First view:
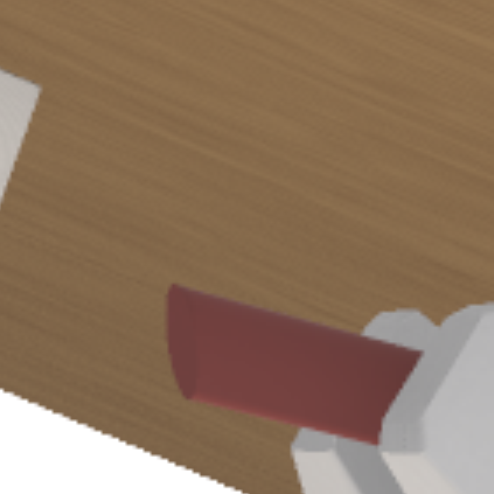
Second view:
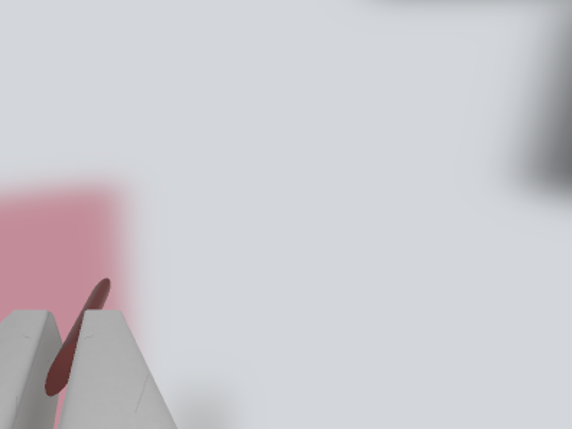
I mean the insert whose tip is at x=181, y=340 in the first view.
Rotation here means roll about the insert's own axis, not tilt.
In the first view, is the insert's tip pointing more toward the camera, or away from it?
Toward

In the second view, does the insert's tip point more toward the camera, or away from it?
Away

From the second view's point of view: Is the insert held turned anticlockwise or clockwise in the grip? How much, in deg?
Clockwise, 28 degrees
